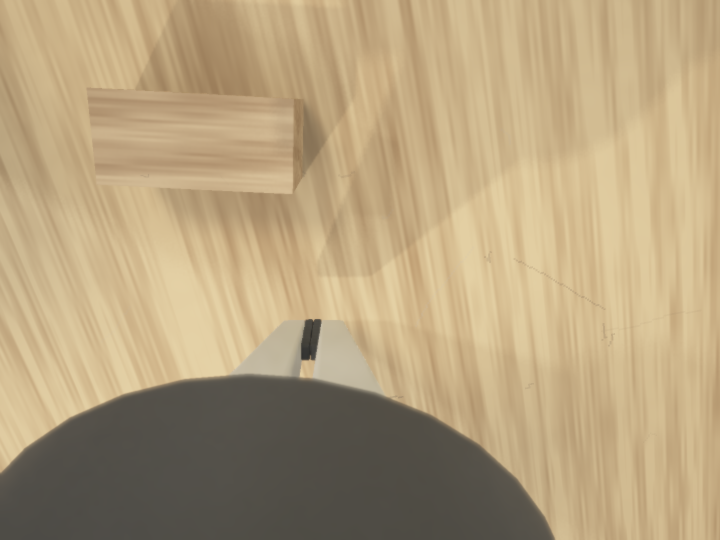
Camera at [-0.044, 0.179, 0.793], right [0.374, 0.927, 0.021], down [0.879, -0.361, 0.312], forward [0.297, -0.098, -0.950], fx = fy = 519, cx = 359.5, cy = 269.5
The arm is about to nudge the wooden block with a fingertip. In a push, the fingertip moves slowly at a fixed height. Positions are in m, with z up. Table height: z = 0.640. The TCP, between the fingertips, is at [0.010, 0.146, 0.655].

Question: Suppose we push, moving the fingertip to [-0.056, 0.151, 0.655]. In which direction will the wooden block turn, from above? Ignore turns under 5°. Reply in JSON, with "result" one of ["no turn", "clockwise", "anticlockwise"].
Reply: {"result": "anticlockwise"}
